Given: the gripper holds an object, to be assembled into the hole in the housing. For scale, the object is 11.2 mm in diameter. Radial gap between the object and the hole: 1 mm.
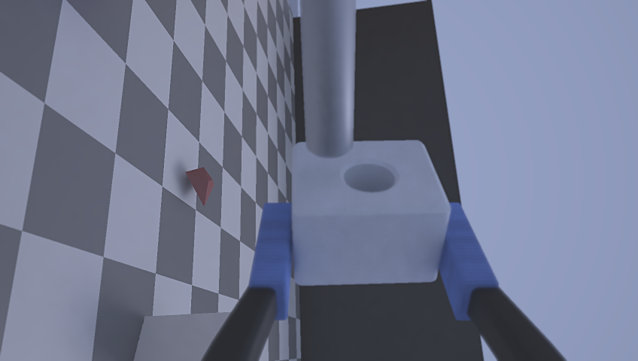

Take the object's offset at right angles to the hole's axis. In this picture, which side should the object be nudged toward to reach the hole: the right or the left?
It should be nudged toward the right.
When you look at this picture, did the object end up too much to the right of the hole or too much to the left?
left
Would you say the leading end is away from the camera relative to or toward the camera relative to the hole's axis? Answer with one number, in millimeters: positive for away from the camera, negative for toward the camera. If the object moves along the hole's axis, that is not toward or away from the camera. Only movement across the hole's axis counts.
-3
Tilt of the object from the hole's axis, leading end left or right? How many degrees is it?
Right, 2 degrees
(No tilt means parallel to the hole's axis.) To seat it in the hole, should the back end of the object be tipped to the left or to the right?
right
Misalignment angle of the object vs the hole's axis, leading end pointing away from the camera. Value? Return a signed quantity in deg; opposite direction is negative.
-1
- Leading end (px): x=329, y=148
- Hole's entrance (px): x=369, y=174
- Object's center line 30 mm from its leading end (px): x=328, y=21
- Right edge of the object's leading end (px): x=348, y=148
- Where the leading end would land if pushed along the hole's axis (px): x=329, y=179
